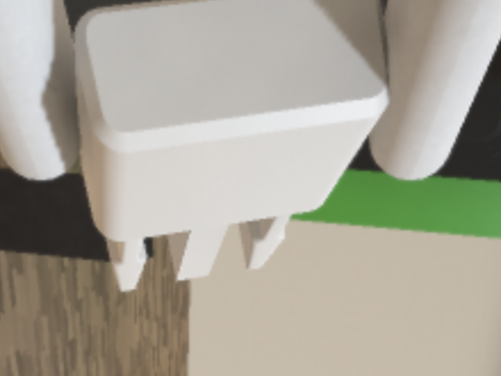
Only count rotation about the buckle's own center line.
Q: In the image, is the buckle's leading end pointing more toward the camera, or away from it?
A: Away
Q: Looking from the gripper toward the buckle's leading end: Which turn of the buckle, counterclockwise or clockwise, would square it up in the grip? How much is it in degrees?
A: Clockwise, 12°
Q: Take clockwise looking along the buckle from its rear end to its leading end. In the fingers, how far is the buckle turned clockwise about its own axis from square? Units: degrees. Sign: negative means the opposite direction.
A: -12
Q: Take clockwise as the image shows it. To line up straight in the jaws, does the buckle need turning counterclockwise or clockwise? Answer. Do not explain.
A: Clockwise
